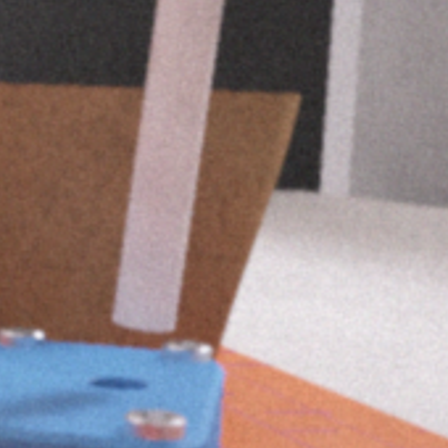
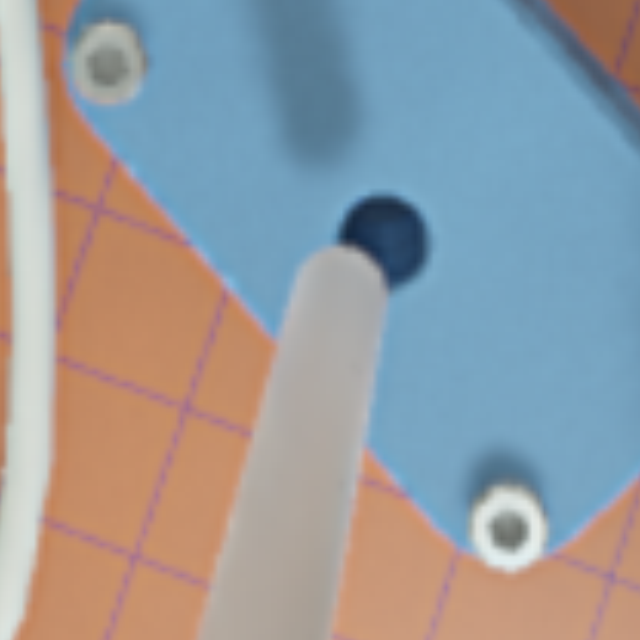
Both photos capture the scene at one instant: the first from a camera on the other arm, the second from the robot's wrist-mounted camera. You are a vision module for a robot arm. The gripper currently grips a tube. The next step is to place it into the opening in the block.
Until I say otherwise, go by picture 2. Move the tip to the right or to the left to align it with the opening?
right

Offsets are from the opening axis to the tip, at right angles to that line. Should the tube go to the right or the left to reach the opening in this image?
The right

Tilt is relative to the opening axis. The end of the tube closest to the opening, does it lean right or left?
It leans right.

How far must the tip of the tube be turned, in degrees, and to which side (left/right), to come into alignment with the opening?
6 degrees, left
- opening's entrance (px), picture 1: (117, 383)
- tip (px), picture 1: (143, 323)
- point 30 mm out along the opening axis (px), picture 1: (130, 149)
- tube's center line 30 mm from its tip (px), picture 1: (177, 85)
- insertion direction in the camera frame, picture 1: [-0.04, 0.99, 0.12]
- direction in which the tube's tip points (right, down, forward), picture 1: [-0.10, 0.98, 0.20]
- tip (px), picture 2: (340, 295)
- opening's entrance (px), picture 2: (383, 242)
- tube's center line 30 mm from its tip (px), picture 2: (289, 529)
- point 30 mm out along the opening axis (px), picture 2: (390, 441)
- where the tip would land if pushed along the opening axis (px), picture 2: (341, 249)
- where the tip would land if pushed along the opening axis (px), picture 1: (139, 388)
